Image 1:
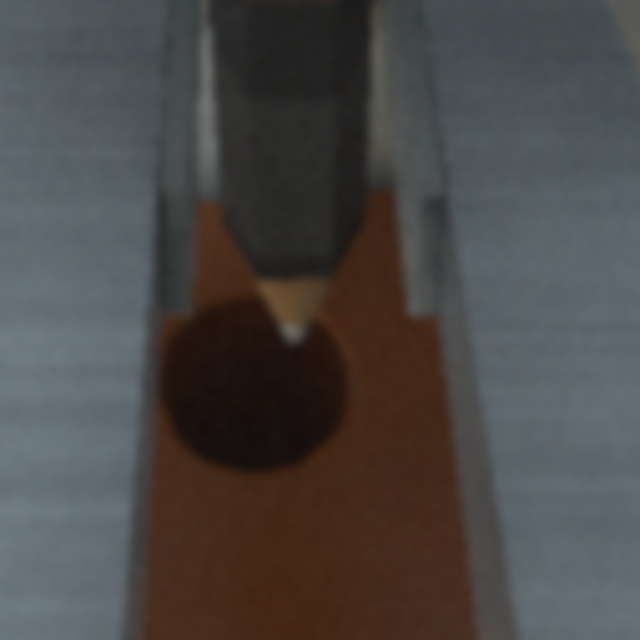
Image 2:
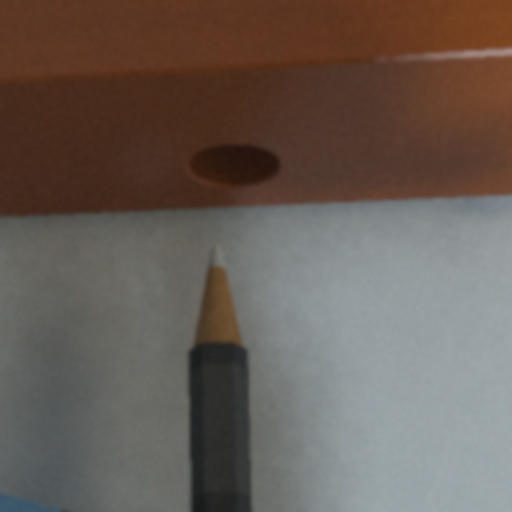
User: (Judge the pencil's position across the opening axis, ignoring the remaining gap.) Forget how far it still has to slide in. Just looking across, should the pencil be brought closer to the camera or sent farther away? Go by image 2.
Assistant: farther away
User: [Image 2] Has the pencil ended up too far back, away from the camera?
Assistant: No
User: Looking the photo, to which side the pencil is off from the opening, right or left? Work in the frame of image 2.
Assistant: Left
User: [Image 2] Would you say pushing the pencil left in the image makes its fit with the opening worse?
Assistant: Yes
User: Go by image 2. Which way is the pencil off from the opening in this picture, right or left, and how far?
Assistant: Left, 2.4 mm
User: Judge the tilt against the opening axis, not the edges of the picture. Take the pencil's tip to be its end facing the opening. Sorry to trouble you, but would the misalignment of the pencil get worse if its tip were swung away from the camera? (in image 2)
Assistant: Yes
